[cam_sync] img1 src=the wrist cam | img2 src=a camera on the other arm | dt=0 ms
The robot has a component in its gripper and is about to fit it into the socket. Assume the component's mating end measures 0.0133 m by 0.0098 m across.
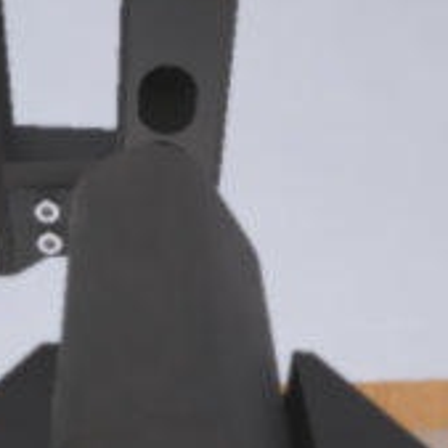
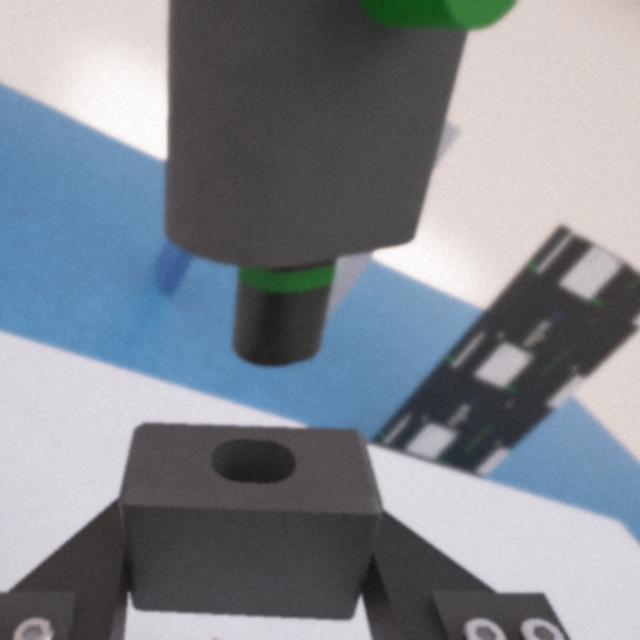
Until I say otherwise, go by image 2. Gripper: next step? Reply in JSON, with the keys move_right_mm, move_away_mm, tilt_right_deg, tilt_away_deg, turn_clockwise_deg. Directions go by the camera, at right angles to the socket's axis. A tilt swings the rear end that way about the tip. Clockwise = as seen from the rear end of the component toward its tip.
{"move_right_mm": -2.0, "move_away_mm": -0.2, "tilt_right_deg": -3, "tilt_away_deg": -3, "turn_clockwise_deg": 32}

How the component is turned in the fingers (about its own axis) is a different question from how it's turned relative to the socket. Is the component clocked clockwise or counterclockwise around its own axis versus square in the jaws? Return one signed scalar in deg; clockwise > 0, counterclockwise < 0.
-32

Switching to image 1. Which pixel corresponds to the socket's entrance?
[167, 100]

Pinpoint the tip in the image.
[164, 172]

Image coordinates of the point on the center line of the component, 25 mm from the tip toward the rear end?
[170, 273]

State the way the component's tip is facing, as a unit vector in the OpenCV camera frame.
[0.04, -0.57, 0.82]

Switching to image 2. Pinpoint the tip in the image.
[275, 348]

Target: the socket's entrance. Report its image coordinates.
[253, 460]

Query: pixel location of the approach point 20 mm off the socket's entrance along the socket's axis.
[260, 356]

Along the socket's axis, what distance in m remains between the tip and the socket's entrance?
0.0213 m

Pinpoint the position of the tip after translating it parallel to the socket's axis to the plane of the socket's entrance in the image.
[265, 460]

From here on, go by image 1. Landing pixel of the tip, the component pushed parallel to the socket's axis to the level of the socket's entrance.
[166, 111]

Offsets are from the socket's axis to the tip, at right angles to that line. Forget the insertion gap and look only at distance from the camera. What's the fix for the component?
Move it toward the camera.

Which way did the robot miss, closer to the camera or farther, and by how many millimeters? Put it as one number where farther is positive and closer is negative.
+2.1 mm
